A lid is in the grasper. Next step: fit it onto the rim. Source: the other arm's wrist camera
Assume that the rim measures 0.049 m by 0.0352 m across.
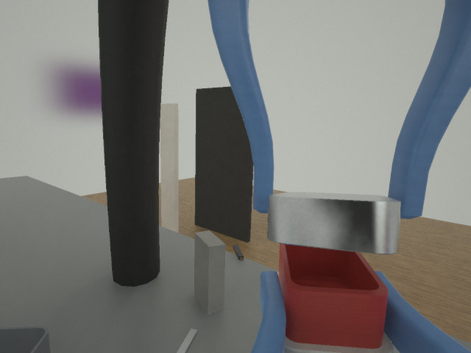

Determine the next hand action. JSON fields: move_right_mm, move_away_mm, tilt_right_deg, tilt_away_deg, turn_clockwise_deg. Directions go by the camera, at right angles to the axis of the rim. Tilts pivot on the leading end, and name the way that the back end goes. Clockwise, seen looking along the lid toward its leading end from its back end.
{"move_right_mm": -1.9, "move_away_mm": 7.0, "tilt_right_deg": 2, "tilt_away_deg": -11, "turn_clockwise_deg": -16}

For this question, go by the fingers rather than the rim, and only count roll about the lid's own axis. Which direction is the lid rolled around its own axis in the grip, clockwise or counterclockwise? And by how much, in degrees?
clockwise, 16°

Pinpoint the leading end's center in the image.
[331, 234]

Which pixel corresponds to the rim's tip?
[324, 260]

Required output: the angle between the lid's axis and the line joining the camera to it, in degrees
80°

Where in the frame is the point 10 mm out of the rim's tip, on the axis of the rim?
[326, 237]

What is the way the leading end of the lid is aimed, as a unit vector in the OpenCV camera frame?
[-0.03, 1.00, -0.01]

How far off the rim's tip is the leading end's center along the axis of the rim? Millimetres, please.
14 mm

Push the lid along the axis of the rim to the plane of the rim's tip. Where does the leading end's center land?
[328, 268]
